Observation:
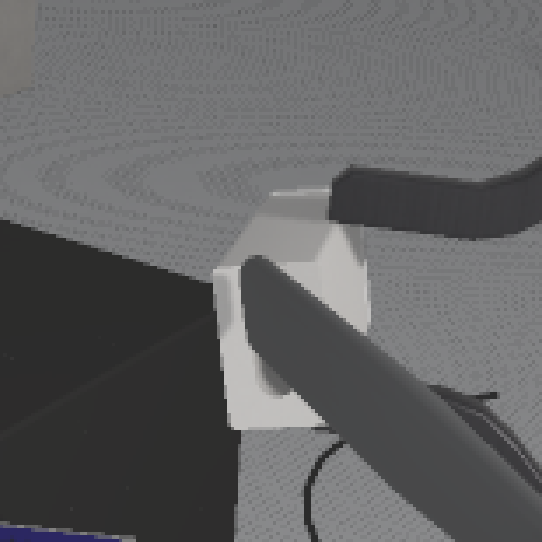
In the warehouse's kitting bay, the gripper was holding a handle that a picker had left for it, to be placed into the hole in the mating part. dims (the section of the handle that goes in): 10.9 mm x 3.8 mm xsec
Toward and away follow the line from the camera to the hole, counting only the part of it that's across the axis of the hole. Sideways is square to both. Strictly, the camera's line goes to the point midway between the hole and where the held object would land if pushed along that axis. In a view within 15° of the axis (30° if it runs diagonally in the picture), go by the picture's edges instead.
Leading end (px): (251, 295)
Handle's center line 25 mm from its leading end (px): (314, 352)
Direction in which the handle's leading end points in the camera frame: [-0.44, -0.35, 0.82]
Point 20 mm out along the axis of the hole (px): (242, 406)
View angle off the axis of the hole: 20°
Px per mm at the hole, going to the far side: 8.3
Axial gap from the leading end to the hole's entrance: 3.1 mm
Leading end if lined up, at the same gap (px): (269, 355)
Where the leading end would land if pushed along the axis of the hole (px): (255, 288)
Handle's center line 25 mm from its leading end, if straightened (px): (207, 367)

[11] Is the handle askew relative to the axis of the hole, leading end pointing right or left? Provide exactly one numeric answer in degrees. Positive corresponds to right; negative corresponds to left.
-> -20

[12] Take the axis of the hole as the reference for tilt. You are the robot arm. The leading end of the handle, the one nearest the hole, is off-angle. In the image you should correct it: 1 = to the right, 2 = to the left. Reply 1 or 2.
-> 1

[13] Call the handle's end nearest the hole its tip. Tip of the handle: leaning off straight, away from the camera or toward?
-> Away

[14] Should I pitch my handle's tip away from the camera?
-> No.

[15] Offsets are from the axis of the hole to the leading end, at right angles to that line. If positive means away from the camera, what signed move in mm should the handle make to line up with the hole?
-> +5.1 mm

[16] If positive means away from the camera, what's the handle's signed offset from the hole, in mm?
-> -5.1 mm
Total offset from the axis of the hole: 7.2 mm
